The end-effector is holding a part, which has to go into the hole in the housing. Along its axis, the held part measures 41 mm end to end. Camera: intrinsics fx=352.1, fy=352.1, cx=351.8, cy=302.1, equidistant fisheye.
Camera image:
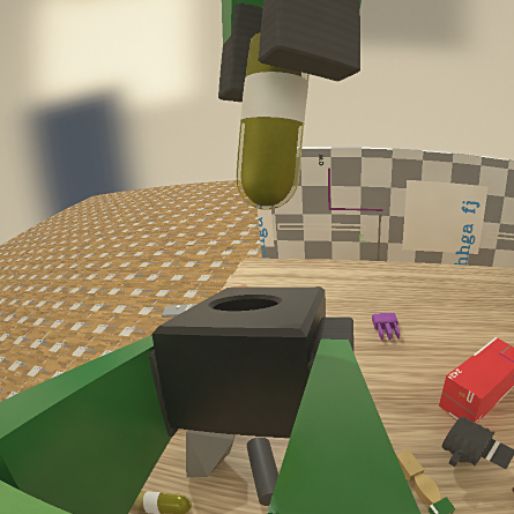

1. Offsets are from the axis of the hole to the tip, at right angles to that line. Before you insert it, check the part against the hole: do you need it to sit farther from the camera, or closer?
Farther
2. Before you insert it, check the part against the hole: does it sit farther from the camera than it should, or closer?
Closer
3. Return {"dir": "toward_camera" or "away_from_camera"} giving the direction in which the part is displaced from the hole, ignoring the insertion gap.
{"dir": "toward_camera"}
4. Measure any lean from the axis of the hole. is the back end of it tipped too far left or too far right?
right
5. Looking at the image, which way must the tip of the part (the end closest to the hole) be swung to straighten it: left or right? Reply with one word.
right
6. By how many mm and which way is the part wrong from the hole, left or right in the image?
6 mm right
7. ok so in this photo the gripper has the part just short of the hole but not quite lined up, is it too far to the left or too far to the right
too far to the right
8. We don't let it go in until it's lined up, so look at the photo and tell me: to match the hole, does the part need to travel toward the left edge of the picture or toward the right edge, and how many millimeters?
Toward the left edge, 6 mm
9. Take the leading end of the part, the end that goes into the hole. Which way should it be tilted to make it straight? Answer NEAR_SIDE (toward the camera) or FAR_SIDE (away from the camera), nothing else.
NEAR_SIDE
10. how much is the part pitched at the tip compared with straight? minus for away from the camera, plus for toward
-7.4°
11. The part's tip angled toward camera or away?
away
